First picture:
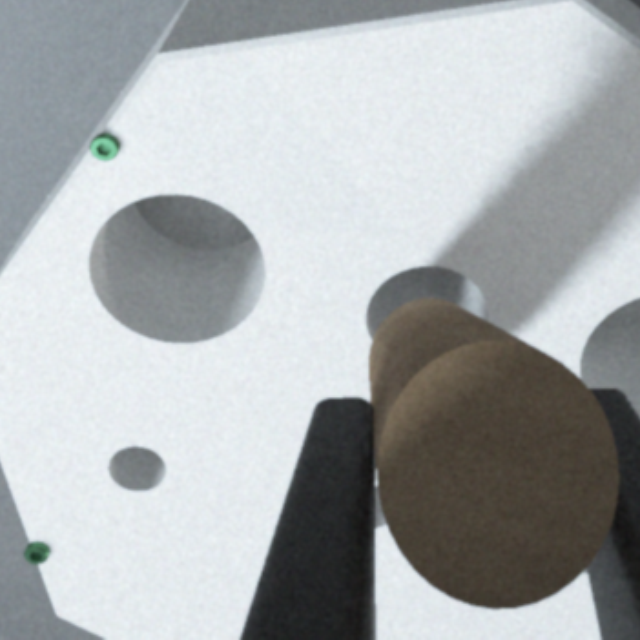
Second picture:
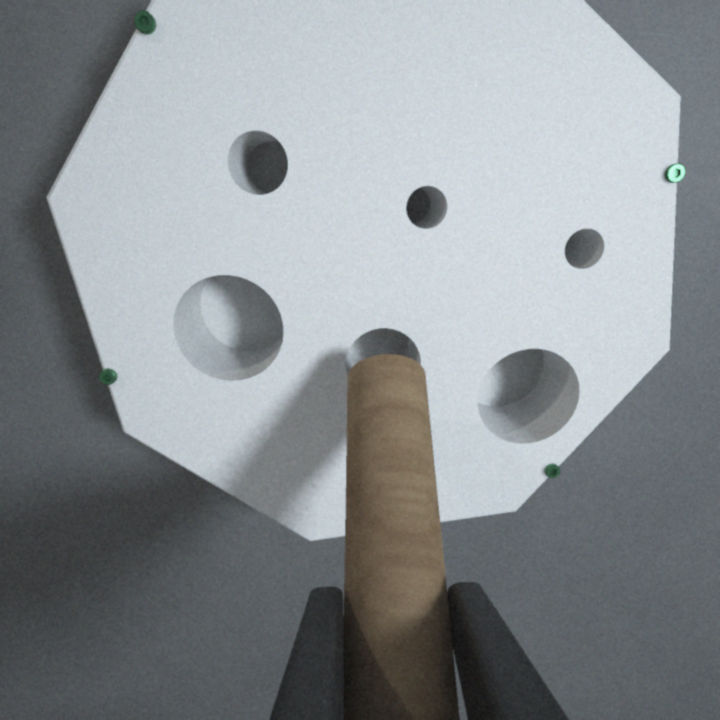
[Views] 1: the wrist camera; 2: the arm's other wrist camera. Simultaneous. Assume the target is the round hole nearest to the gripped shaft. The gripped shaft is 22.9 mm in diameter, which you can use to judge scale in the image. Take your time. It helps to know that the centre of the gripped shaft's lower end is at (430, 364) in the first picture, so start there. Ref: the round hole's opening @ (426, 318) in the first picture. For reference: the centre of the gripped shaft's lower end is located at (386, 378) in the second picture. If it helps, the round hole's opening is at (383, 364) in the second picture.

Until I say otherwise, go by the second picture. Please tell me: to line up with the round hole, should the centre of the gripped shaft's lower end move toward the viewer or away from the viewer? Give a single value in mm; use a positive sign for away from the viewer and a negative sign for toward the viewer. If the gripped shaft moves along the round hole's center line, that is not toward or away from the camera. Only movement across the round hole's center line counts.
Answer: 0.1

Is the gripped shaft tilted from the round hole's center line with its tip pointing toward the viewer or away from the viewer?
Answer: toward

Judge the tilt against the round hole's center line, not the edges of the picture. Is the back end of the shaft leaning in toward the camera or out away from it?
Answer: away

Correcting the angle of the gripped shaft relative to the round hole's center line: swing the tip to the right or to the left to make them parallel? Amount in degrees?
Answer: left, 8.6°

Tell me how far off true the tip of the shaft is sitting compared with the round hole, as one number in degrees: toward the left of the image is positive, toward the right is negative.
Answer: -8.6°
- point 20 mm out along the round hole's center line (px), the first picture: (432, 392)
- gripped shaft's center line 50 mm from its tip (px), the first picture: (458, 408)
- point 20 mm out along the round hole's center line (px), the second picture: (388, 387)
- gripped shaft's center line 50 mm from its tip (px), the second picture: (393, 553)
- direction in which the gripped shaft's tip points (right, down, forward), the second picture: [0.00, -0.79, 0.61]
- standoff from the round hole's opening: 12.7 mm
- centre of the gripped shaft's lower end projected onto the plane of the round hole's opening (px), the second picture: (383, 364)
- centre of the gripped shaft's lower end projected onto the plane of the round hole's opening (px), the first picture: (426, 318)

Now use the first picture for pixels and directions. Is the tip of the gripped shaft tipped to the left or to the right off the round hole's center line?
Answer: left

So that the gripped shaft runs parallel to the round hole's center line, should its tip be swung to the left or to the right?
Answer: right
